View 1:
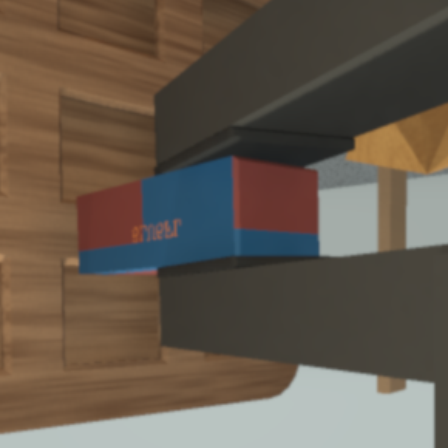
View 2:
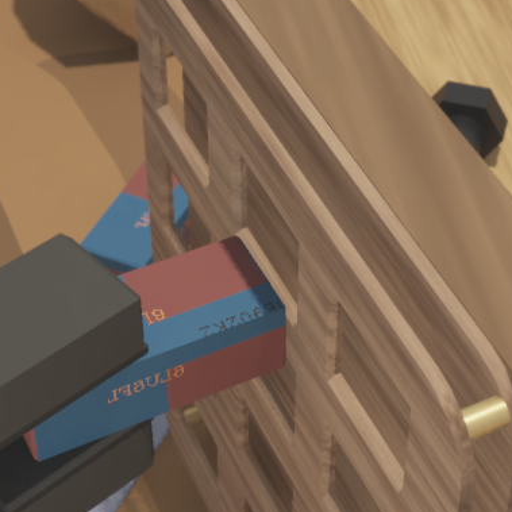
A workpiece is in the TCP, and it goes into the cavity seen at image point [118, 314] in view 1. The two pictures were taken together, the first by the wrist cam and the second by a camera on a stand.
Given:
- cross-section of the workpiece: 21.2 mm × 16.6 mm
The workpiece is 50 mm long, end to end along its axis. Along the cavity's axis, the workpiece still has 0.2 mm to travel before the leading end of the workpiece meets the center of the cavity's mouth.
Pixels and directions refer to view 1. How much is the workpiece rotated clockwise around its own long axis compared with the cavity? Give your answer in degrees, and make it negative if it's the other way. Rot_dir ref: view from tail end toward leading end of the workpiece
-1
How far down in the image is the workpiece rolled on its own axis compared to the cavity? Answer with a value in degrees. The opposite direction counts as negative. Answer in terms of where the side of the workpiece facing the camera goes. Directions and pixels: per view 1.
1
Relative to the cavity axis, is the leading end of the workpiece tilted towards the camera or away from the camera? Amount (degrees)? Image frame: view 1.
0°
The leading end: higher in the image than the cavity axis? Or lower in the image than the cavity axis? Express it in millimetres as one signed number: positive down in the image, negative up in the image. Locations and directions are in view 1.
-17
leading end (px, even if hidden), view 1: (117, 238)
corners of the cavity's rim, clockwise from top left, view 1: (66, 263), (163, 268), (164, 358), (68, 365)
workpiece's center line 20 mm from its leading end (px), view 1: (172, 229)
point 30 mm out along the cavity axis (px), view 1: (206, 313)
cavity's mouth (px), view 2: (264, 236)
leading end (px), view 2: (263, 299)
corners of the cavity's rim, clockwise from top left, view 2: (234, 149), (295, 241), (293, 323), (235, 231)
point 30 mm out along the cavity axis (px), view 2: (109, 288)
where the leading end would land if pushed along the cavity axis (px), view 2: (264, 299)
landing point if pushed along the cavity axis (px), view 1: (116, 238)
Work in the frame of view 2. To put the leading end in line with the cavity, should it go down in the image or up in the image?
up
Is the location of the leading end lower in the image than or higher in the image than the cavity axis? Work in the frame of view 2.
lower
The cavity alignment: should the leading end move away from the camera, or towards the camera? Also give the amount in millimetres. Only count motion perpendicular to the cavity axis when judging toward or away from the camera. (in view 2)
13 mm towards
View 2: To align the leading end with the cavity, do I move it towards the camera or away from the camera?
towards
